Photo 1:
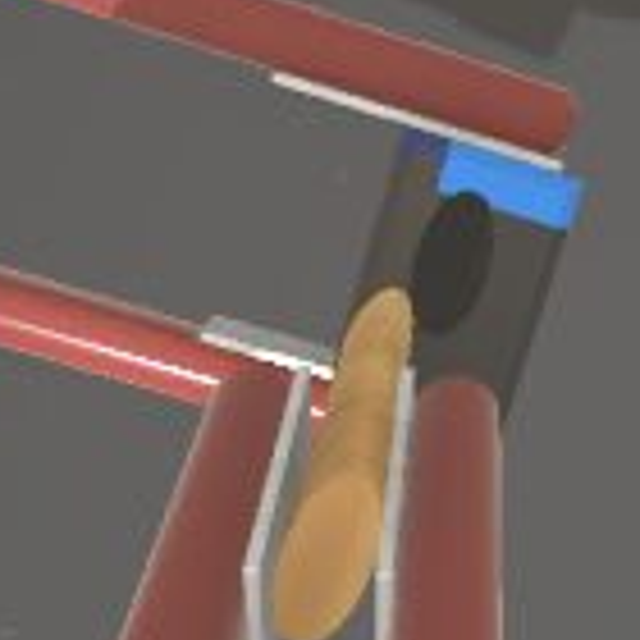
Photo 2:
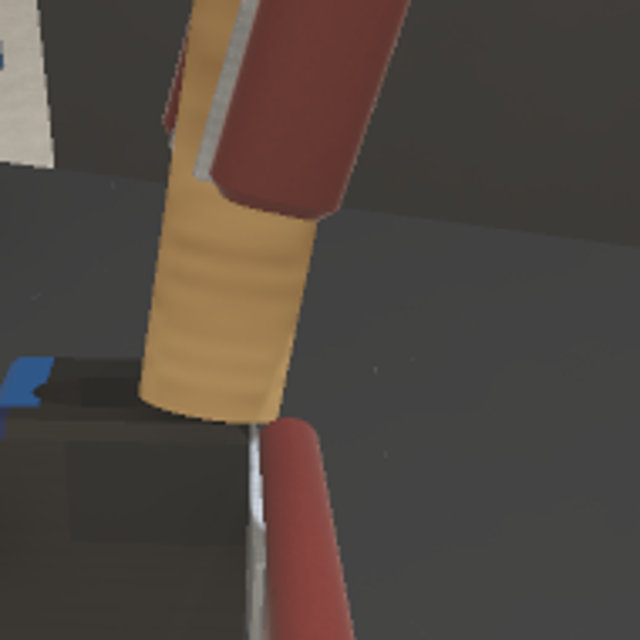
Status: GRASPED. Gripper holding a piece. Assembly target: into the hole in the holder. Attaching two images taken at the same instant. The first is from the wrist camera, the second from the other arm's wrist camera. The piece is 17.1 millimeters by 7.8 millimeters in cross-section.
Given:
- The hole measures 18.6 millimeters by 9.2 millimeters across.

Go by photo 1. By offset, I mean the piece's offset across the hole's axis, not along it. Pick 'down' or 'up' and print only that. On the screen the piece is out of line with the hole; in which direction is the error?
down
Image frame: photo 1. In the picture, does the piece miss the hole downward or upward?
It misses downward in the picture.
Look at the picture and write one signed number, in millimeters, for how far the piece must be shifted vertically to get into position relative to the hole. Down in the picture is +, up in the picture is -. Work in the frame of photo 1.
-10.8 mm
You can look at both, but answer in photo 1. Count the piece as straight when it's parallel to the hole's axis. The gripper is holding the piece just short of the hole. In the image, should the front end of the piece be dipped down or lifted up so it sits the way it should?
down
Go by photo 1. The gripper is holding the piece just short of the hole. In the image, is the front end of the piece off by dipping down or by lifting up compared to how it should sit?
up
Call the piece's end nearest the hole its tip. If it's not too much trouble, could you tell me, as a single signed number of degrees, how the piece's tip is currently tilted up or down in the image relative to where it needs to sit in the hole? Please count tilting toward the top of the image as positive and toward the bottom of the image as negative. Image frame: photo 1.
+7°
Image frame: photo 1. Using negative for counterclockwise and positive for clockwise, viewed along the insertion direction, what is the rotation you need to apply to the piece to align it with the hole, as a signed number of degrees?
-3°
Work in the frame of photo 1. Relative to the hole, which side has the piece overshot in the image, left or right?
Left
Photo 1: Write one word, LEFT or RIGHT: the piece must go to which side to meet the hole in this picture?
RIGHT
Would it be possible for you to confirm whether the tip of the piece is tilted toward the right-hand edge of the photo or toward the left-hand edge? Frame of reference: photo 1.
It is tilted toward the right-hand edge.
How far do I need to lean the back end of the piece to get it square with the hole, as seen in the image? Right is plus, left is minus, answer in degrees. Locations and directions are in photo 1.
3°
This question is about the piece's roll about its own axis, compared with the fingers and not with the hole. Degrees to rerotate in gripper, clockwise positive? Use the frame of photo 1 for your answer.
-19°
